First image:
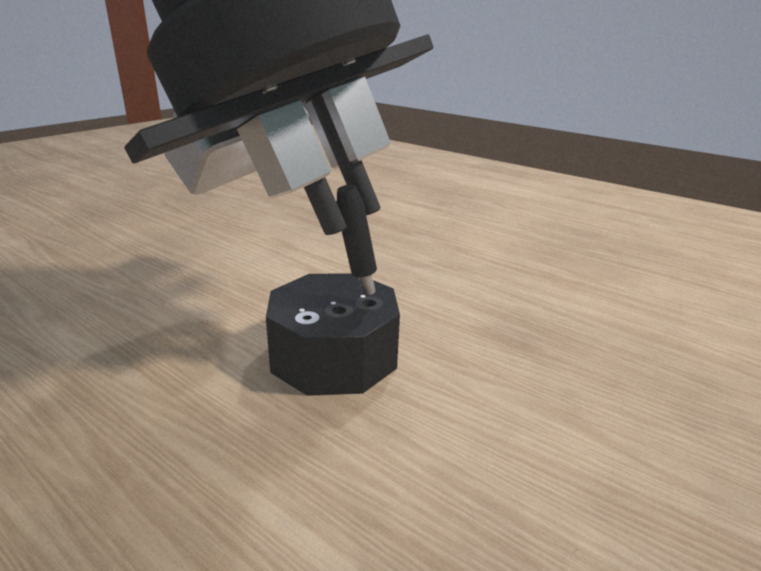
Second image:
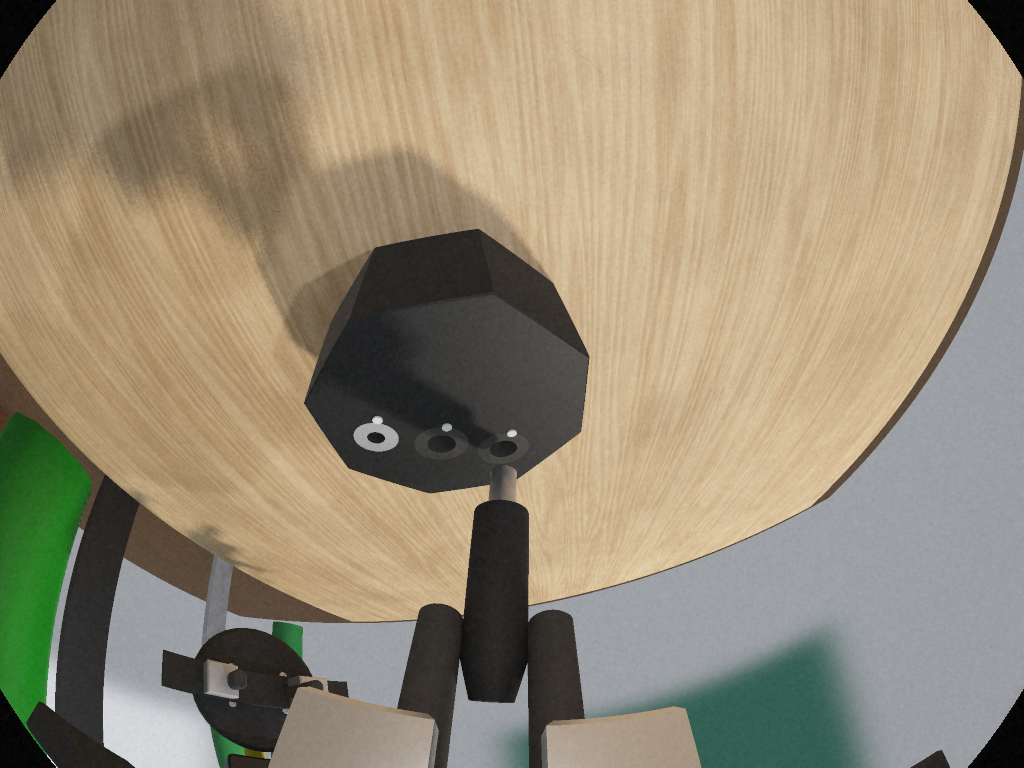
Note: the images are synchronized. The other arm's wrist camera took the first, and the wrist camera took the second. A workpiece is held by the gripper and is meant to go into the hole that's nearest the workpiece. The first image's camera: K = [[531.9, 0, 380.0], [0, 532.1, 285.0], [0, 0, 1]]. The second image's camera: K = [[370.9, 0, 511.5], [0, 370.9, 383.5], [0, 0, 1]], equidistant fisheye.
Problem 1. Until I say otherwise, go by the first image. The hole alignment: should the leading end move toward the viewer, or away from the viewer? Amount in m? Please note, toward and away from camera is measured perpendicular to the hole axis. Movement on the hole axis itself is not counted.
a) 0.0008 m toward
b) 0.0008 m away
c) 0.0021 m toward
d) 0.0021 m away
b

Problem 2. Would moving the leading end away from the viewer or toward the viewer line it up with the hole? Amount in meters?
0.0008 m away

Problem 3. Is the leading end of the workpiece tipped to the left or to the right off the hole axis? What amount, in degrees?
11.5° right

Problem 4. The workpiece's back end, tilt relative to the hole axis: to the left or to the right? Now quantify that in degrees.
11.5° left

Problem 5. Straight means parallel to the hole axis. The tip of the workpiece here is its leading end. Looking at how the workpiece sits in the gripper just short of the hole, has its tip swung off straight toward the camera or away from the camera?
Its tip has swung 4.0° away from the camera.

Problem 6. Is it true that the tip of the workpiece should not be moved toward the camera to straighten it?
No
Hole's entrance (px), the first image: (369, 303)
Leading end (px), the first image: (369, 293)
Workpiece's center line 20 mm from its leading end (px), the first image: (359, 251)
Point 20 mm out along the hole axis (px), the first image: (370, 259)
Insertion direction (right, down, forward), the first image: [-0.03, 0.88, 0.47]
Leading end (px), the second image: (503, 470)
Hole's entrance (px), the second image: (503, 448)
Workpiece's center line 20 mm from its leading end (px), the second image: (499, 555)
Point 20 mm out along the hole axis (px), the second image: (518, 532)
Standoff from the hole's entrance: 0.0052 m
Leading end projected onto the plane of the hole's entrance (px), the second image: (500, 450)
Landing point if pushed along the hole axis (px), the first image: (368, 304)
